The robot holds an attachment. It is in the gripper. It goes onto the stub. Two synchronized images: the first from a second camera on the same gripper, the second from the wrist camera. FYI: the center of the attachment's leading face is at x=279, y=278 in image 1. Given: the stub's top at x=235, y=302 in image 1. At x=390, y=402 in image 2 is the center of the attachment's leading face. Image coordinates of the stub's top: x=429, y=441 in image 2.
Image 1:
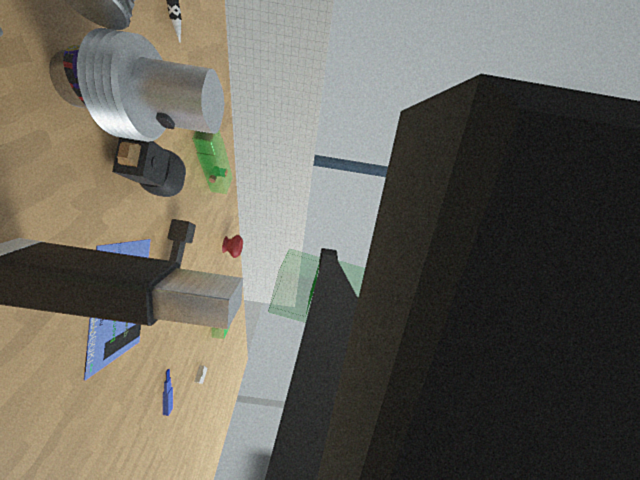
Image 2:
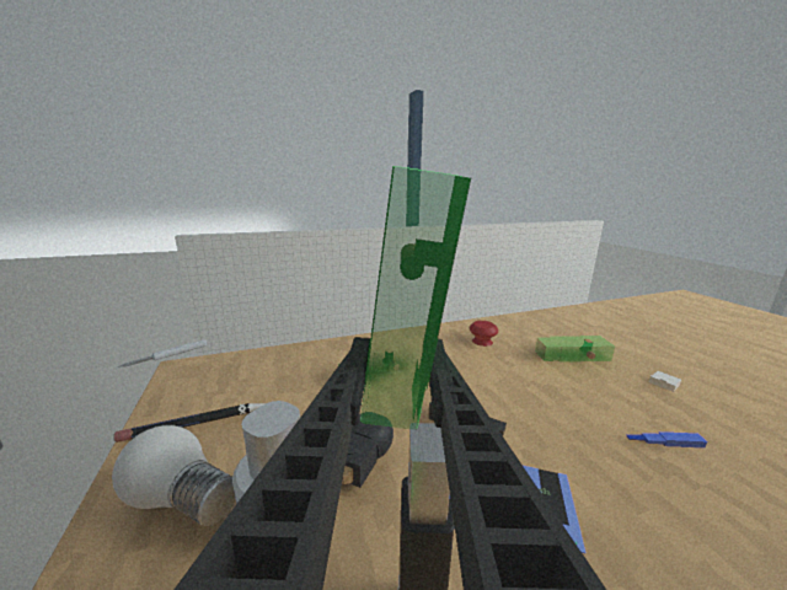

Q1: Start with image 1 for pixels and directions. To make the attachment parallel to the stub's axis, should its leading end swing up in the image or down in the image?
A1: down
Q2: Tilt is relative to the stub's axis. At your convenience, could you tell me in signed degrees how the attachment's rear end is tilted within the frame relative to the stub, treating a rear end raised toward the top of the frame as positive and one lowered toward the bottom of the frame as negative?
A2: -7°
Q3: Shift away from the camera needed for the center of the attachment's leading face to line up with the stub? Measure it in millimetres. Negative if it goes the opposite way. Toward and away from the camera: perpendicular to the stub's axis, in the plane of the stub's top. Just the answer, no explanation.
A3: +8.6
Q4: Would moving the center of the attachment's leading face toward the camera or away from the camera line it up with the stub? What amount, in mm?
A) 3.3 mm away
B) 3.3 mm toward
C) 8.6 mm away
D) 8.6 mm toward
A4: C
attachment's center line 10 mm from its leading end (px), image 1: x=302, y=284
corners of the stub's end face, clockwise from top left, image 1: x=243, y=276, x=241, y=304, x=227, y=330, x=229, y=299
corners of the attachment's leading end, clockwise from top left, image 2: x=366, y=379, x=415, y=385, x=417, y=431, x=359, y=423
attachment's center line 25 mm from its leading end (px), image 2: x=400, y=341
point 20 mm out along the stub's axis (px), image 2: x=432, y=395
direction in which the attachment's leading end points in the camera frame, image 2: [-0.14, 0.92, 0.36]
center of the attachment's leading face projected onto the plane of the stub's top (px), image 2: x=389, y=442
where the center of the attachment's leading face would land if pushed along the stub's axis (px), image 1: x=237, y=271
